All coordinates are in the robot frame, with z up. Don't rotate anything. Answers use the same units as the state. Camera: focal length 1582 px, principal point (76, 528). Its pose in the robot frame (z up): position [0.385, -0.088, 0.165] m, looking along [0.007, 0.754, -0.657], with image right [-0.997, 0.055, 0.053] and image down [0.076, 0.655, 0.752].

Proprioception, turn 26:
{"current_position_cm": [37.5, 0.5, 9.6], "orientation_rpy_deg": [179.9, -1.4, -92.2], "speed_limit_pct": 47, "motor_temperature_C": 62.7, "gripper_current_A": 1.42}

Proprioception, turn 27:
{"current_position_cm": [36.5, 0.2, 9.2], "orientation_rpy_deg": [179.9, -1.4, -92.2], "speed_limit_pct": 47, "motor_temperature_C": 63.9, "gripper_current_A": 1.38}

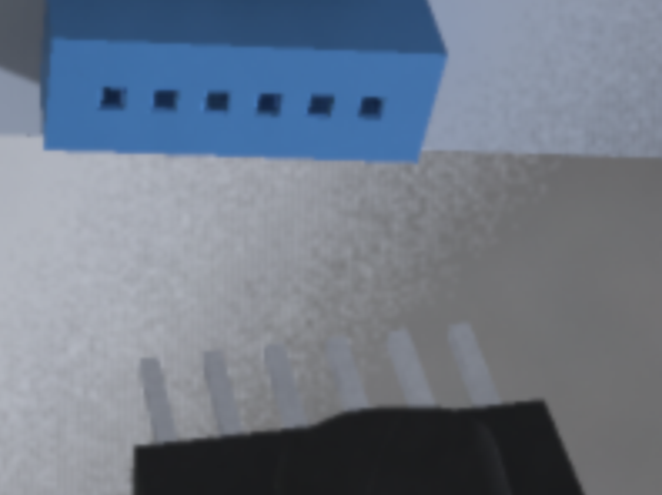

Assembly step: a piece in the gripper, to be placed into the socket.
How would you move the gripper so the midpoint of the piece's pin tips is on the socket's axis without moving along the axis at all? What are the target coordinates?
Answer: [36.5, 0.4, 9.2]
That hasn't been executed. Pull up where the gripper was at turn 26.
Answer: [37.5, 0.5, 9.6]
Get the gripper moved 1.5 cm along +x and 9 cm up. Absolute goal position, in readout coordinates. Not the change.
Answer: [38.0, 0.2, 18.2]
